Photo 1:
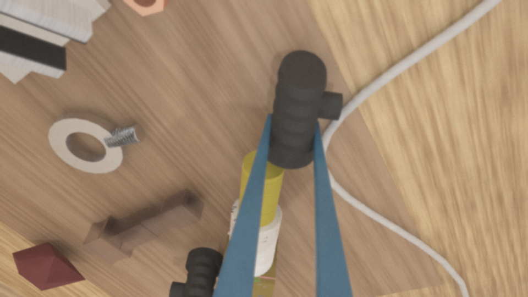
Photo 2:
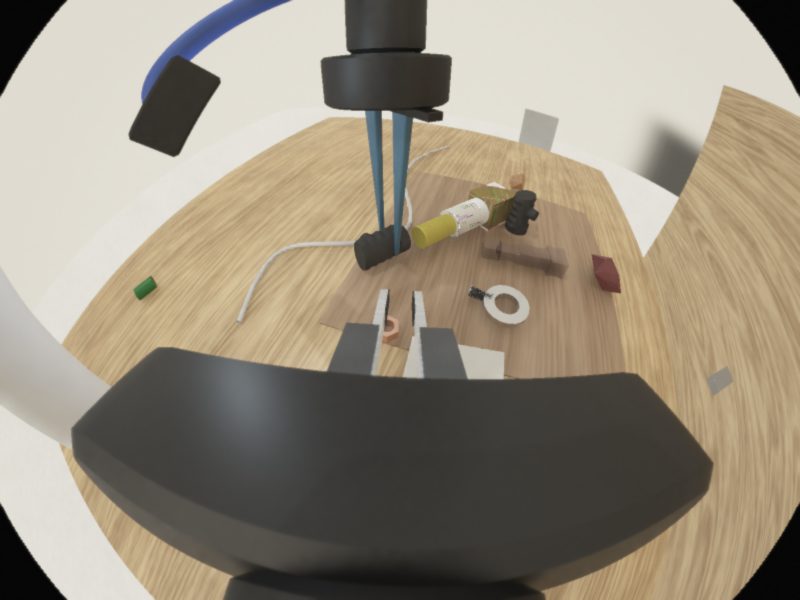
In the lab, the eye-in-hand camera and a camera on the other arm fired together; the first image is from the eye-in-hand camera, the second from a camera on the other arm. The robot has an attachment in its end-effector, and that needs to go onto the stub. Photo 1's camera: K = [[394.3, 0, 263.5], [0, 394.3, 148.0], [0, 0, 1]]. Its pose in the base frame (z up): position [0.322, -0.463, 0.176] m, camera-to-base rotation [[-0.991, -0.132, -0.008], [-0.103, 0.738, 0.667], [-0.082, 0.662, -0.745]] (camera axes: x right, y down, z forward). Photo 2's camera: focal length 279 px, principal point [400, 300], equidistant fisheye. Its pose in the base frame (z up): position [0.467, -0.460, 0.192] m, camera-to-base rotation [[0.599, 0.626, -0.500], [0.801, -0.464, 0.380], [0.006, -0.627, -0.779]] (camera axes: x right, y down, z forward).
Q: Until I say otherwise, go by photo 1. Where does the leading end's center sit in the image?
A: [287, 150]
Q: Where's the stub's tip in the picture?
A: [263, 164]
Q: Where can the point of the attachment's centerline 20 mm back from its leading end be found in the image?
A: [294, 116]
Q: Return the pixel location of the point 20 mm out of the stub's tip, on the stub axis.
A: [268, 133]
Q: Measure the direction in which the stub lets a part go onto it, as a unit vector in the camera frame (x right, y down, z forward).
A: [-0.10, 0.74, 0.67]
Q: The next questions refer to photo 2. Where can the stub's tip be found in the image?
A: [419, 237]
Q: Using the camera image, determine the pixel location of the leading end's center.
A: [402, 236]
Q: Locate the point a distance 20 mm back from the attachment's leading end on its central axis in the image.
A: [383, 245]
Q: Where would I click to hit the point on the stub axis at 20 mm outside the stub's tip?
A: [401, 246]
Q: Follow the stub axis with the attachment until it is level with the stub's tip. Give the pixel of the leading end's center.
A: [411, 232]
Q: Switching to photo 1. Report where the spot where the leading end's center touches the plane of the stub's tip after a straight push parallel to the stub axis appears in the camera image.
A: [284, 166]
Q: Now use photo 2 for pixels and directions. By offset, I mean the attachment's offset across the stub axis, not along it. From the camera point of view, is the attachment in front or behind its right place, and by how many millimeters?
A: Behind, 7.4 mm
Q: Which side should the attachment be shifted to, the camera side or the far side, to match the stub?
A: The camera side, 7.4 mm.
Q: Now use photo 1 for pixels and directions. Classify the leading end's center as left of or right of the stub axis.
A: Right
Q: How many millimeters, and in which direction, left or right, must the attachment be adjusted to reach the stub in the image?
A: 10.4 mm, left
